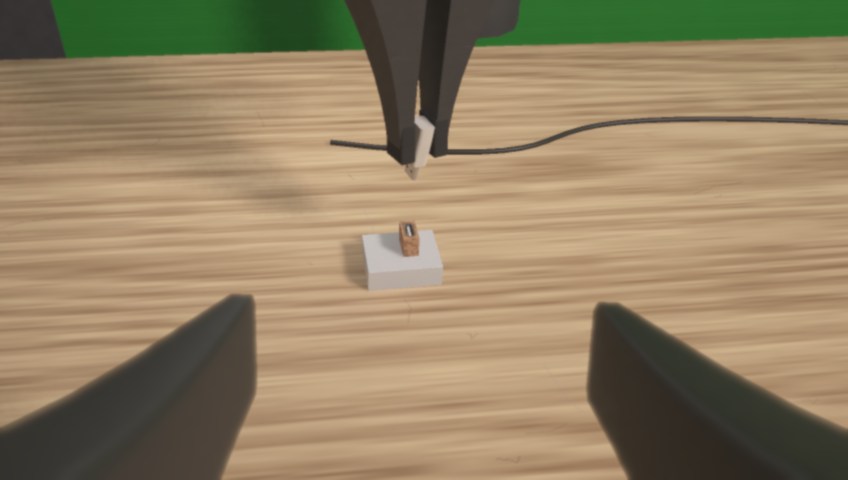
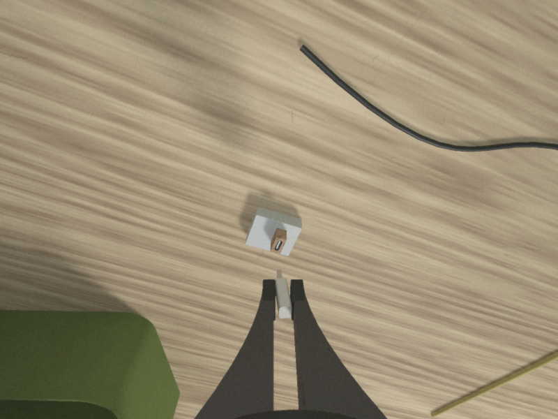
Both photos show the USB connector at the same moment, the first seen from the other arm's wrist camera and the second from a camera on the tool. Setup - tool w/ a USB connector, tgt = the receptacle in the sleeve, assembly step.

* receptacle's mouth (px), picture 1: (409, 229)
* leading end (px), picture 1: (410, 175)
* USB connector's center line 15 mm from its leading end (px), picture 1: (417, 144)
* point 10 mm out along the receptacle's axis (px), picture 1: (409, 210)
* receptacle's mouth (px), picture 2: (278, 245)
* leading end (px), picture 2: (278, 273)
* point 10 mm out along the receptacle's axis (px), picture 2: (277, 256)
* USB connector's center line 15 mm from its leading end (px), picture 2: (282, 296)
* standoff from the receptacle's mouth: 26 mm
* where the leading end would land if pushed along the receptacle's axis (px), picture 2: (279, 243)
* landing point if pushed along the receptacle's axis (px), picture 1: (409, 227)
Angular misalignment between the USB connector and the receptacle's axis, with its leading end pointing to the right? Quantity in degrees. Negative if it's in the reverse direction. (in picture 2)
-9
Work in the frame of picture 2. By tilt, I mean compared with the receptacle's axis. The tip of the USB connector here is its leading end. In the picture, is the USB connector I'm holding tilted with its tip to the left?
Yes
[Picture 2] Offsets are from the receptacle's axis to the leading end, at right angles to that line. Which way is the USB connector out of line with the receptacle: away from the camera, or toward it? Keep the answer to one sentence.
It is out of line toward the camera.
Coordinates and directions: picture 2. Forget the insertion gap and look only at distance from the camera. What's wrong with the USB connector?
Too close to the camera.
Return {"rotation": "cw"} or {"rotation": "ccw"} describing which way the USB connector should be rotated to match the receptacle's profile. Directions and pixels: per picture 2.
{"rotation": "cw"}
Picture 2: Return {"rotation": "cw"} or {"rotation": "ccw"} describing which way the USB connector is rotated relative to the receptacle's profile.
{"rotation": "ccw"}
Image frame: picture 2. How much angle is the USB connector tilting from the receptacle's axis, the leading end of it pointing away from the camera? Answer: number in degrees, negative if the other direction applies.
-5
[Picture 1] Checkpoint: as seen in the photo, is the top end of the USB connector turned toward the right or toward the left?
right
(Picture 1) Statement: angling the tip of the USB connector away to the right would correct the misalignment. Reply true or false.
true
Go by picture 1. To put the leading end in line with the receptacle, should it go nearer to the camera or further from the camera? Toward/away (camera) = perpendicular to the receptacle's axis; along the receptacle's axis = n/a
nearer
